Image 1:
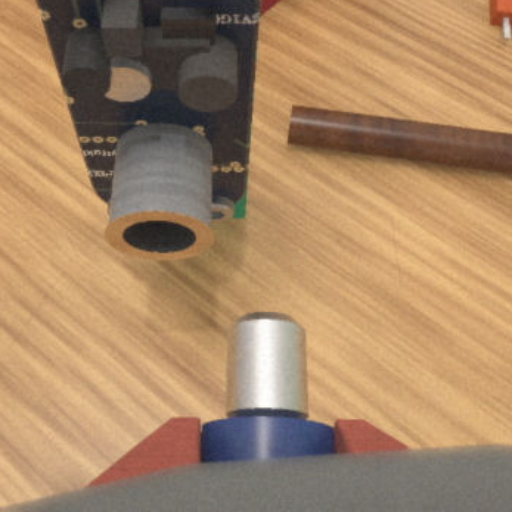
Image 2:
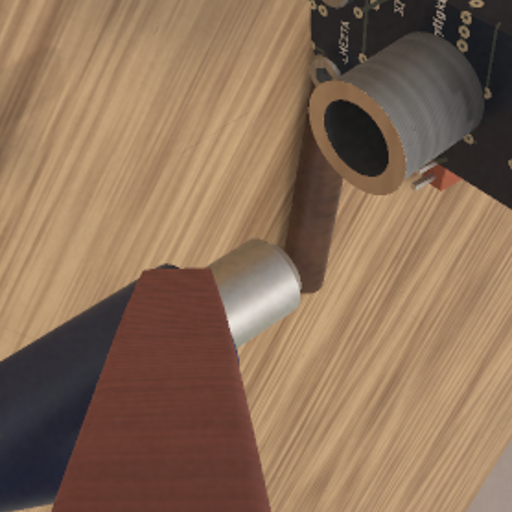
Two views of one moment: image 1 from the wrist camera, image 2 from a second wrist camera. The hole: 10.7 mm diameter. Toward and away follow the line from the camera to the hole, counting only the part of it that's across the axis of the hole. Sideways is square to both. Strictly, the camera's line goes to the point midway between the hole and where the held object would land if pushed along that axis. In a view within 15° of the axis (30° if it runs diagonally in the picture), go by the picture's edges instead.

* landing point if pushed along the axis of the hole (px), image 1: [263, 239]
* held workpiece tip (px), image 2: [281, 268]
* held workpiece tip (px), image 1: [266, 320]
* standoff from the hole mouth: 12 mm
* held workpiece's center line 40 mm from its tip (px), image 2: [14, 440]
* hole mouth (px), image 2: [355, 138]
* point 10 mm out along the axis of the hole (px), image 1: [155, 302]

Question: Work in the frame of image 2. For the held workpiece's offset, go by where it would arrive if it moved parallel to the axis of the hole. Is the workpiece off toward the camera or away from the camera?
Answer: away from the camera
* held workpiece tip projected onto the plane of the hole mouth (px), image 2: [347, 221]
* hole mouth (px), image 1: [159, 237]
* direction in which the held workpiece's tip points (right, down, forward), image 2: [0.80, -0.42, 0.42]
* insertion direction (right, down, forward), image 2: [0.78, -0.46, 0.43]
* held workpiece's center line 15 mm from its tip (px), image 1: [267, 437]

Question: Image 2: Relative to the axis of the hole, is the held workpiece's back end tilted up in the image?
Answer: yes

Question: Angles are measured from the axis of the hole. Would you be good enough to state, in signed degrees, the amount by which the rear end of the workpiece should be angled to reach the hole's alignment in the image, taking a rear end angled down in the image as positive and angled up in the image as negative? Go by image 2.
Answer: +2°

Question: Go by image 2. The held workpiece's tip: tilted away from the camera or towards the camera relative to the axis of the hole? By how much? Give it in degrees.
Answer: 0°

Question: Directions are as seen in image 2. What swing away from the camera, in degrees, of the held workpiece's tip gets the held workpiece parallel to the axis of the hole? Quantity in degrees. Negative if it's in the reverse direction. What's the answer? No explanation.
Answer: 0

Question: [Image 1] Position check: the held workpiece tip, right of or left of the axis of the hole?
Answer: right

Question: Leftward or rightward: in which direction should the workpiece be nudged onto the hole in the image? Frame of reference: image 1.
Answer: Leftward
